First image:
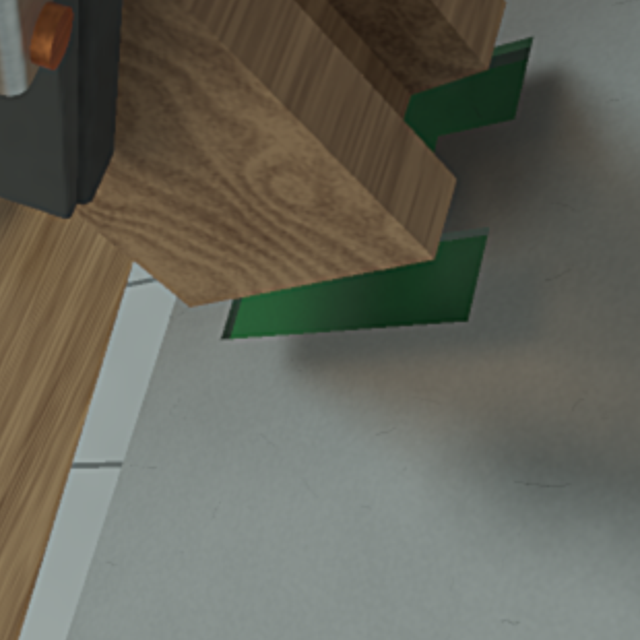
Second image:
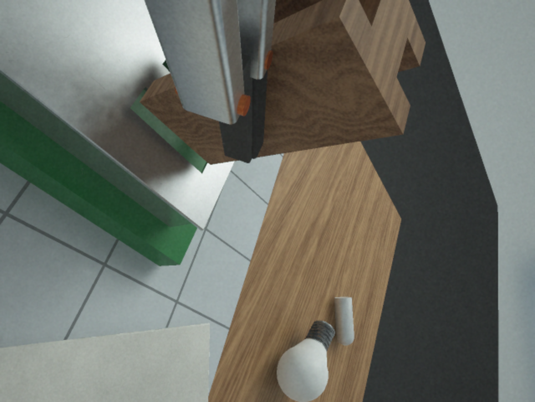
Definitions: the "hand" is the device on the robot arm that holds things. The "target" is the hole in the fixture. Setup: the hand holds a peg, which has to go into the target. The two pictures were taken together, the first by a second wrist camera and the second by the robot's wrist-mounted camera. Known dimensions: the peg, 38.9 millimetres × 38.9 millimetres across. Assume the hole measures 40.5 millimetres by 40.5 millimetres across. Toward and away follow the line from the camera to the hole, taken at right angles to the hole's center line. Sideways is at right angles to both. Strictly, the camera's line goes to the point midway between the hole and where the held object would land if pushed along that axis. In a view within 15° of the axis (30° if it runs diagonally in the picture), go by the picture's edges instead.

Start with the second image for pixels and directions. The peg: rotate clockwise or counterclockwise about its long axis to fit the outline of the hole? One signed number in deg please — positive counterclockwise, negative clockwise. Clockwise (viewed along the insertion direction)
-3
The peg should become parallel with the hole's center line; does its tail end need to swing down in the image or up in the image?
Up
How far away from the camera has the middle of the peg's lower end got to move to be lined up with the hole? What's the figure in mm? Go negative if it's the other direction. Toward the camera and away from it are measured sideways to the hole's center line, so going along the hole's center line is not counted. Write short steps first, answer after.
The second image: tip at (197, 100), hole at (188, 110)
The first image: tip at (341, 161), hole at (368, 196)
Let g be the gap along the axis, d the offset away from the second image's camera, and s the offset downward in the second image
s ≈ -1.9 mm
In the second image it looks 5.4 mm out along the axis: 0.69 g + 0.73 d + 0.01 s = 5.4
In the first image it looks 5.5 mm out along the axis: 0.77 g - 0.16 d + 0.62 s = 5.5
Solving: g = 8.5 mm, d = -0.6 mm
=> 0.6
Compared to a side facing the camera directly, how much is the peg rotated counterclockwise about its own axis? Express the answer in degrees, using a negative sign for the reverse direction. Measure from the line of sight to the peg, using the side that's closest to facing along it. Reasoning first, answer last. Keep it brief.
Across its tip, its midline runs from (163, 65) to (227, 131)
Square to the camera, that would run from (180, 54) to (214, 144)
So it's rolled about 31° counterclockwise
=> 31
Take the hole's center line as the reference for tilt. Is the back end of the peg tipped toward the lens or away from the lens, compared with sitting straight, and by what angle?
Toward the lens, 5°
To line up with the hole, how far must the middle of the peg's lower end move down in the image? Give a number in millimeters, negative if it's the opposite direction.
1.9
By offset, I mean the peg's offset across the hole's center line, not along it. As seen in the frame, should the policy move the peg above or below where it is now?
Below
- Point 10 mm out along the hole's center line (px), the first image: (323, 157)
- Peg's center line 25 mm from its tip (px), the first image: (216, 33)
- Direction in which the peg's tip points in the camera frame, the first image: [0.68, 0.53, 0.50]
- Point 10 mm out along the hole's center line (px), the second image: (203, 103)
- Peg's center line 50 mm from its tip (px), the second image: (289, 68)
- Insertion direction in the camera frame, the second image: [-0.76, 0.14, 0.64]
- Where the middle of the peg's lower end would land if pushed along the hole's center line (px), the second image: (185, 107)
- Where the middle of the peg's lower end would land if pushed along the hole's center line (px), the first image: (380, 195)
